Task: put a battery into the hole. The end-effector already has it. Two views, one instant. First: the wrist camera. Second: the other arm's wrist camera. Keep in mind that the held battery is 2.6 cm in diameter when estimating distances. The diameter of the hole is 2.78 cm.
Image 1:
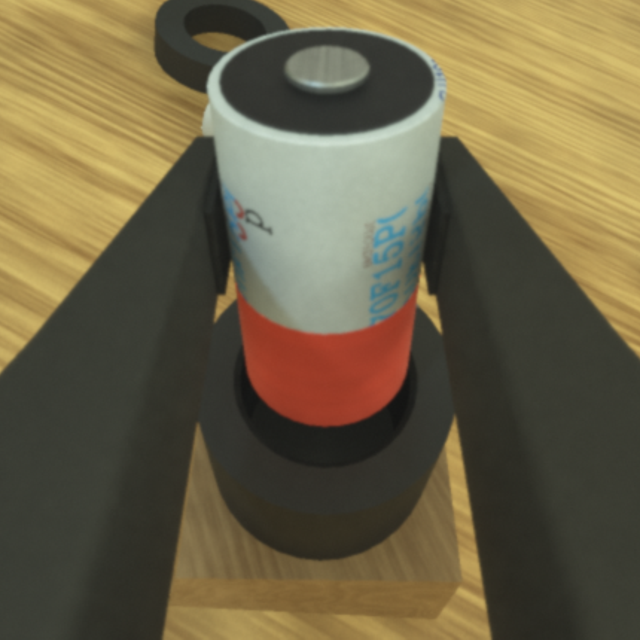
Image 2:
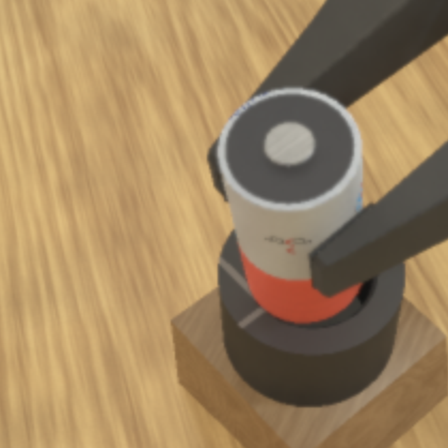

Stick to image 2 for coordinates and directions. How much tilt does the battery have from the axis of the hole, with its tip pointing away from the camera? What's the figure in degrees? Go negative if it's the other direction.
6.6
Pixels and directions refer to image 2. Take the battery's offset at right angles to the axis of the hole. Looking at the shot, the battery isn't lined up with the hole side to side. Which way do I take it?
Right
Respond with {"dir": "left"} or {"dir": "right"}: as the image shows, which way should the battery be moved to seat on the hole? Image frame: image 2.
{"dir": "right"}
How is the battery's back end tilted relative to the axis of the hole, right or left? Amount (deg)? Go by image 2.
4.0 degrees left
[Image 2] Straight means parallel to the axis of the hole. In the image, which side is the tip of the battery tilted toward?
Right
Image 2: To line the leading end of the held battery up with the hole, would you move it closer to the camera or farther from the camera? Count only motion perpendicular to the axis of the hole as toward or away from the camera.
Farther
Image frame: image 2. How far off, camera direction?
1 mm too close to the camera.
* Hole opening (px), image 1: (325, 373)
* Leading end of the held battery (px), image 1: (326, 353)
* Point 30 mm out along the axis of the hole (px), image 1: (333, 261)
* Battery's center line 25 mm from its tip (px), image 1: (326, 240)
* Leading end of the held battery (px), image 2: (305, 269)
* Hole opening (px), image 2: (312, 270)
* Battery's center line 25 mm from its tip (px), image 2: (298, 214)
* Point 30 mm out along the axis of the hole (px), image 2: (315, 190)
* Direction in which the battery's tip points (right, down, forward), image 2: [0.00, 0.47, 0.89]
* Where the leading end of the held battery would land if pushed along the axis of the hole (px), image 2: (304, 275)
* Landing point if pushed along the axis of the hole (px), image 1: (326, 361)
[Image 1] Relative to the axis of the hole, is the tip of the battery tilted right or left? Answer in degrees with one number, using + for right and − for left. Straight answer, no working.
2.4
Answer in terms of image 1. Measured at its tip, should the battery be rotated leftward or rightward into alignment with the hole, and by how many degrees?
Leftward, 2.4°
